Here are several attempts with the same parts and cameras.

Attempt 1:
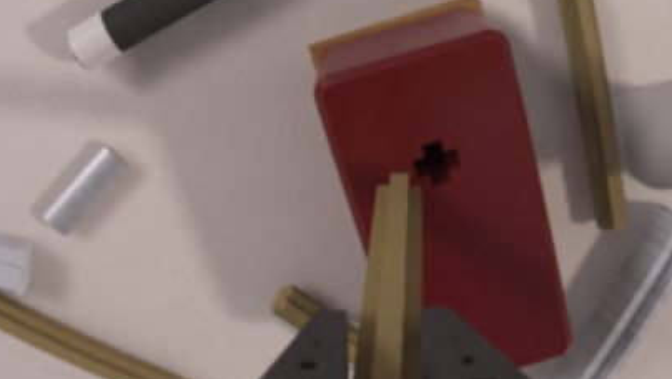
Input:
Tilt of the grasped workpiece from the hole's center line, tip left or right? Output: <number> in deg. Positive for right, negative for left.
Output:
6
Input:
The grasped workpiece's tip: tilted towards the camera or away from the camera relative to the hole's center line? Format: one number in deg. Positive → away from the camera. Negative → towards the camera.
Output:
0
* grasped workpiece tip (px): (399, 192)
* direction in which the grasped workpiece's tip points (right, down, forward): [0.02, -0.26, 0.97]
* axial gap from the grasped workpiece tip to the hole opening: 2 mm

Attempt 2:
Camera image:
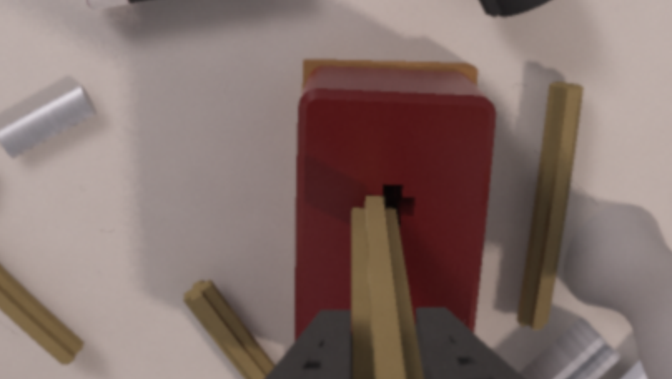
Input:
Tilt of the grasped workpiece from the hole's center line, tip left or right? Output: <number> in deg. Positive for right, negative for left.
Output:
0
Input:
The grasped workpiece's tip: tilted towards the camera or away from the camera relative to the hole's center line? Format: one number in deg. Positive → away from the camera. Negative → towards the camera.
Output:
0
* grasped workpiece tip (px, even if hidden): (373, 215)
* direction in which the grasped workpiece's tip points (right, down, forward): [-0.07, -0.16, 0.98]
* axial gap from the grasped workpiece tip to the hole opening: 1 mm

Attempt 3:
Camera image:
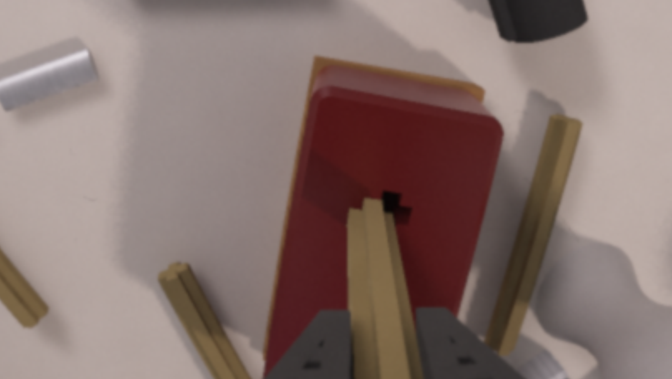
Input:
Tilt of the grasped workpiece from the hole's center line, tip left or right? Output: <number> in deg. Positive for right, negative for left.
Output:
0
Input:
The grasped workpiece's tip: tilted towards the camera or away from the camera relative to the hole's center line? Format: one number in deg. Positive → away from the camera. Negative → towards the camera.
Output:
0
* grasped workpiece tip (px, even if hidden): (369, 218)
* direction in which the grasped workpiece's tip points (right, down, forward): [-0.09, -0.14, 0.99]
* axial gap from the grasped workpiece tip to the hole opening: 1 mm

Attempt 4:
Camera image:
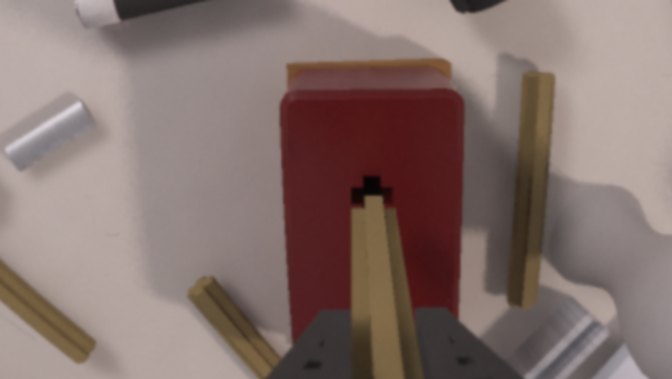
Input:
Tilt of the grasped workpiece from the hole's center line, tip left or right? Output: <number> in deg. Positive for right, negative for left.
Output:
0
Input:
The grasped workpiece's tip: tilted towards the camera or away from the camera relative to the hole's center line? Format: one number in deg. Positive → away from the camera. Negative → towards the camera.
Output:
0
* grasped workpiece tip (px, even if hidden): (373, 215)
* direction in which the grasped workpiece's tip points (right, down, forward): [-0.07, -0.16, 0.98]
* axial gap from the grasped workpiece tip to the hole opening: 12 mm

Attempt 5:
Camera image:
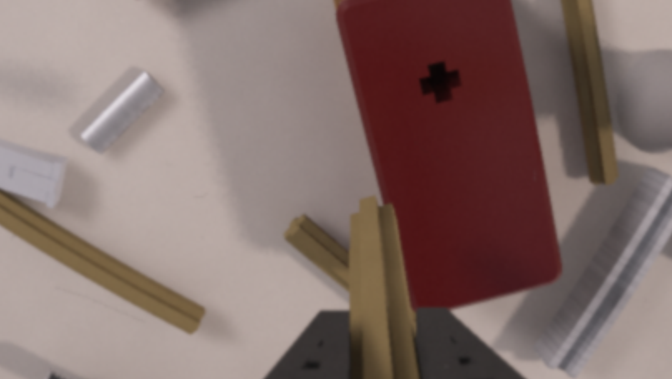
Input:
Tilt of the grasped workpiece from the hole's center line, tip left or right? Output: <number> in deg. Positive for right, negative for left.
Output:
-1
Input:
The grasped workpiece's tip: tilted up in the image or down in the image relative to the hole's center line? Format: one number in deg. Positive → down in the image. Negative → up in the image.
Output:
0
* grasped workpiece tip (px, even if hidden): (373, 215)
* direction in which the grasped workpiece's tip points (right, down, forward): [-0.07, -0.16, 0.98]
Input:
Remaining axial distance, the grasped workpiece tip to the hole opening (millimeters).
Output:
Hard to tell when looking along the axis: probably 14 to 31 mm. A look from the side would help.

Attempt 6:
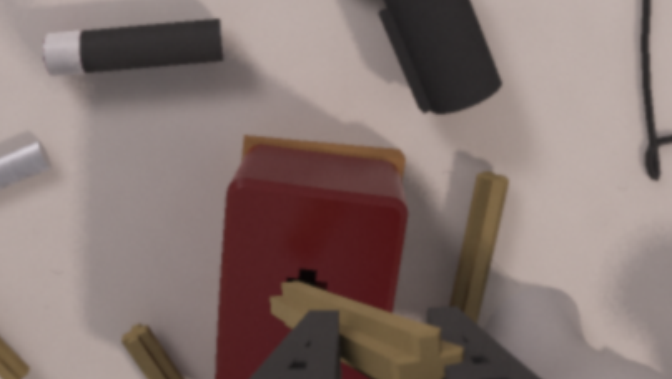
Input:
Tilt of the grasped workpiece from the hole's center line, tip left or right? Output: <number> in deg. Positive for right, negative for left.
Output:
-14
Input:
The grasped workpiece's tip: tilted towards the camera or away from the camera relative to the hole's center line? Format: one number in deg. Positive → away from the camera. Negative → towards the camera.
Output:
24
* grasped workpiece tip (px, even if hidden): (291, 302)
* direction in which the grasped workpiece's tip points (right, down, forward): [-0.37, 0.21, 0.90]
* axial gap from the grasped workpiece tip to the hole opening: 13 mm

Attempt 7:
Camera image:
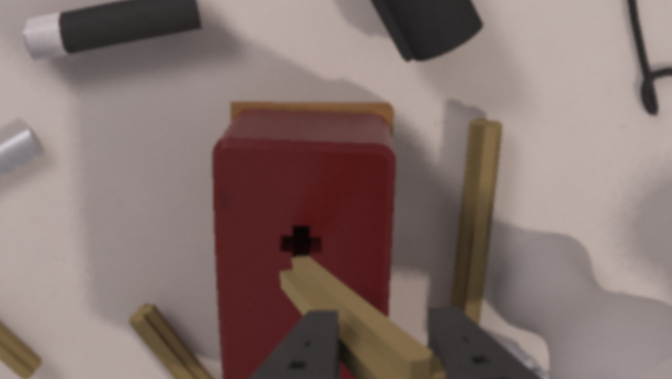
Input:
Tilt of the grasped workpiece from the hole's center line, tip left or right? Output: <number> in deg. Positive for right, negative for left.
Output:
-12
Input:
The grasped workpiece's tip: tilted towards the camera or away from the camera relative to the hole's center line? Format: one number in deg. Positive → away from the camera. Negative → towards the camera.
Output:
18
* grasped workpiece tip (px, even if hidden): (301, 277)
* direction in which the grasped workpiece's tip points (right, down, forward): [-0.33, 0.11, 0.94]
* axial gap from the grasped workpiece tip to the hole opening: 13 mm

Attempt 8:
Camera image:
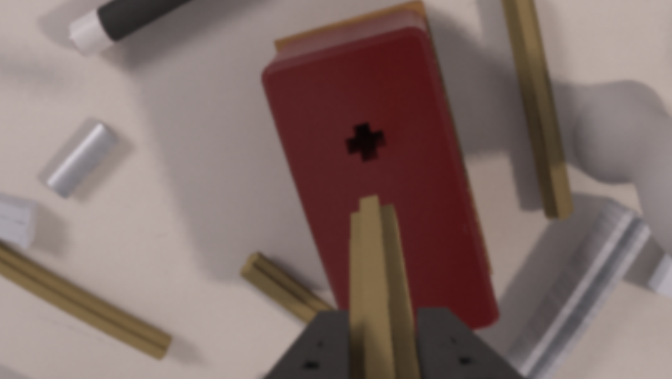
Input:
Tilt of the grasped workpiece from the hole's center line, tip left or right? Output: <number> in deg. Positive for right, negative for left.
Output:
-3
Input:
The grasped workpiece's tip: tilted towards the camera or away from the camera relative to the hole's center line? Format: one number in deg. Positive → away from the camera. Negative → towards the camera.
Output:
4
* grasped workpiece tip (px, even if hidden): (373, 215)
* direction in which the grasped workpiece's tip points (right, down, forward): [-0.07, -0.16, 0.98]
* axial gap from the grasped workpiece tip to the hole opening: 24 mm
